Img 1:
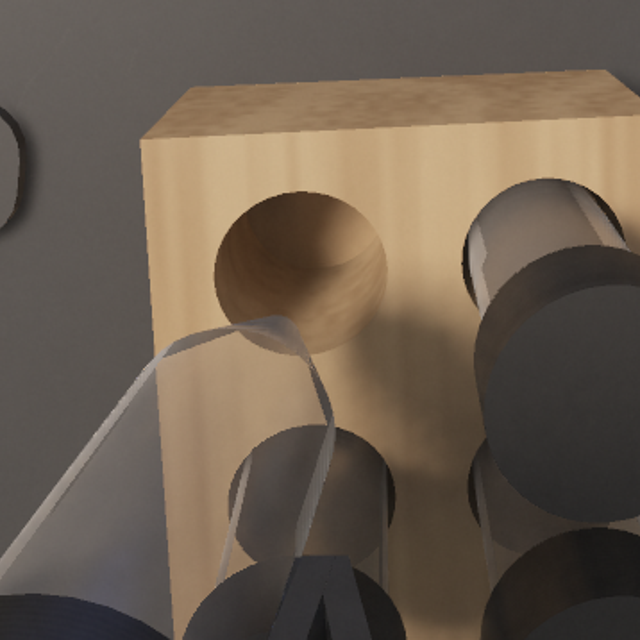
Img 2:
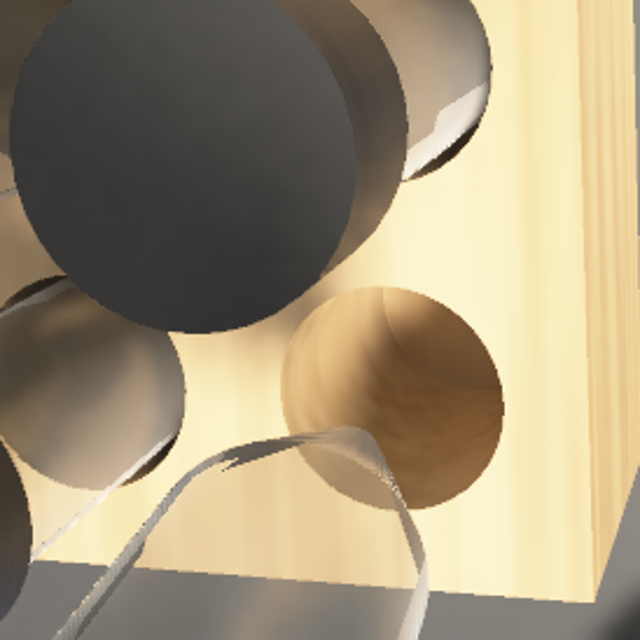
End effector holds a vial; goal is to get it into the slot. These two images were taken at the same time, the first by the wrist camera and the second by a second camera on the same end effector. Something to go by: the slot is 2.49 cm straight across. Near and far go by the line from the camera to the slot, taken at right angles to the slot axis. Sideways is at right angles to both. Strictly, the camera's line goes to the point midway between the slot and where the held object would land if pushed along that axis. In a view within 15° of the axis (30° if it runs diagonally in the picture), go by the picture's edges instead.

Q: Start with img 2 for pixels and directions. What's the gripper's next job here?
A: Swing the vial's back end 6° to the left and 5° further from the camera, pivoting on its tip. Move the vial 2.3 mm further from the camera. Then push it straight in.
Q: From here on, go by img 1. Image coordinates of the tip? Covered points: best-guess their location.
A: [277, 335]
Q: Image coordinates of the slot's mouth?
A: [301, 274]
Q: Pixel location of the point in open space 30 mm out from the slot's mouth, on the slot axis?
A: [278, 385]
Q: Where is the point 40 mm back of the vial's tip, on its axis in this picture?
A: [160, 565]
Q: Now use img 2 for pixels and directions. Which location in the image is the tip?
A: [350, 454]
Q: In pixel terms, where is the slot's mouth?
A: [390, 399]
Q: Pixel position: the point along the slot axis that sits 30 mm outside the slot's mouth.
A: [262, 554]
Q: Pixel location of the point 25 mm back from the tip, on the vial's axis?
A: [265, 614]
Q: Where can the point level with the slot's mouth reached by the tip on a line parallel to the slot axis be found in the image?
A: [405, 387]
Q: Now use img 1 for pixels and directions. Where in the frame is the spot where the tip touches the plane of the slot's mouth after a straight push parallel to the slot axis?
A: [289, 284]
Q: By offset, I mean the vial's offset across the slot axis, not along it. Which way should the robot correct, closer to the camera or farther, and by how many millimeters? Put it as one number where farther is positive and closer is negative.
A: -1.9 mm
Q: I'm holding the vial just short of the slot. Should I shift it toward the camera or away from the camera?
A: I should shift it toward the camera.
